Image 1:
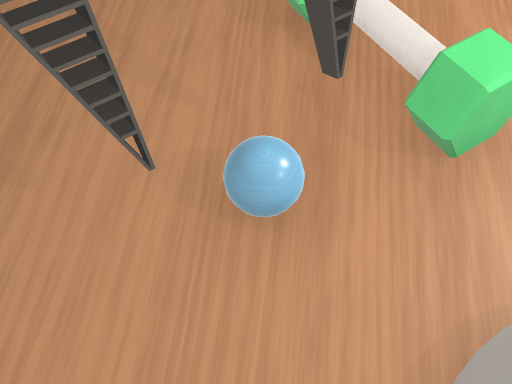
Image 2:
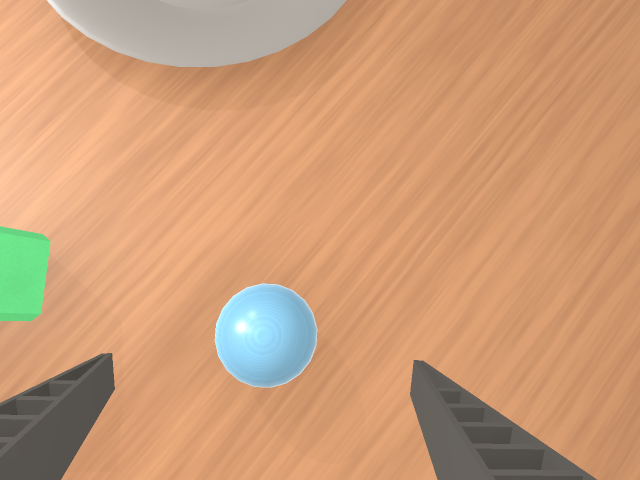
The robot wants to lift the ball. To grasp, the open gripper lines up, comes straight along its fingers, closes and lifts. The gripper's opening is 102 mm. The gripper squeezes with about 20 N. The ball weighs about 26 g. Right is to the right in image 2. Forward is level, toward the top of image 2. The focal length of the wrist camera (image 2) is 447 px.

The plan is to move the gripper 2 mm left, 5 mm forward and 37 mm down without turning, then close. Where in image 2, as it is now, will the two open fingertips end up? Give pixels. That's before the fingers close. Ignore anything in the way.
(143, 349) and (384, 354)

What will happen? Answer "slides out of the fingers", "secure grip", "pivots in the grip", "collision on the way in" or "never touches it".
secure grip
